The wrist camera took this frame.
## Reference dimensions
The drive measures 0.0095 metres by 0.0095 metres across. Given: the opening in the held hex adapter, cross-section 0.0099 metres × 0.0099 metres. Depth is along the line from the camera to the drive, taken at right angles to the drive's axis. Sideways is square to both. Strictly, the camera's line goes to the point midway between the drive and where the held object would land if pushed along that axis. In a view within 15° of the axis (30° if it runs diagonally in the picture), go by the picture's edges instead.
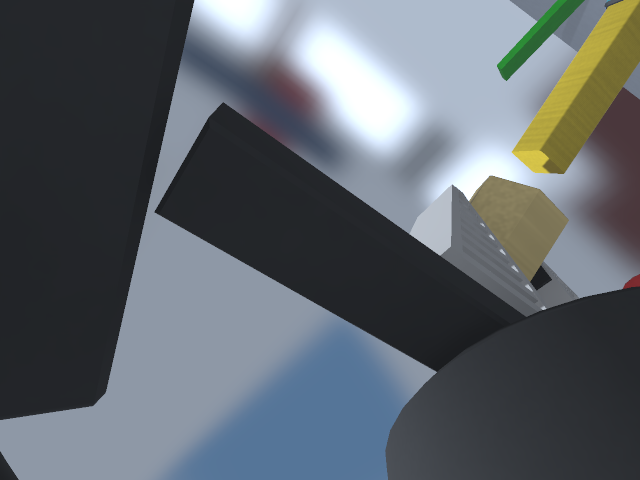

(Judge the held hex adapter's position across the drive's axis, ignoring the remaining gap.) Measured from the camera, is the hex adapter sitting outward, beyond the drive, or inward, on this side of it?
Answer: Inward
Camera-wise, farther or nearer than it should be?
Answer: Nearer
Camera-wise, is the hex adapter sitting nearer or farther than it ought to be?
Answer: nearer
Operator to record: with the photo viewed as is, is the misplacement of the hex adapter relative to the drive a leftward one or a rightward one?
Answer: Rightward
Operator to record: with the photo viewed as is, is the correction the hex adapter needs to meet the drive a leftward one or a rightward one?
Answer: Leftward
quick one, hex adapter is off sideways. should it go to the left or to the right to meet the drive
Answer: to the left
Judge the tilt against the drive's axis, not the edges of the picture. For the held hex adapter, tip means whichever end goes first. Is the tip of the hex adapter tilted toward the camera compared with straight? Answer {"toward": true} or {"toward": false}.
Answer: {"toward": false}
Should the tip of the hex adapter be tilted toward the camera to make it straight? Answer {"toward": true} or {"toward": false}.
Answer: {"toward": true}
